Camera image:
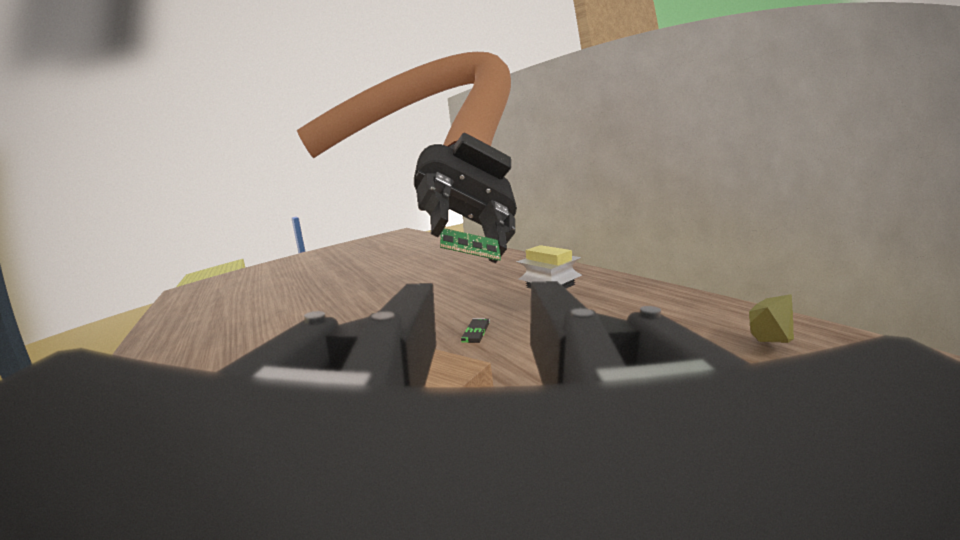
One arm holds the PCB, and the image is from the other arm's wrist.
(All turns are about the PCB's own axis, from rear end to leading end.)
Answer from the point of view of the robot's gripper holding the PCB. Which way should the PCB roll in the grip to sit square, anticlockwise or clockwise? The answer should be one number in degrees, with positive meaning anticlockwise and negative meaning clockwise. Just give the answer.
13.9
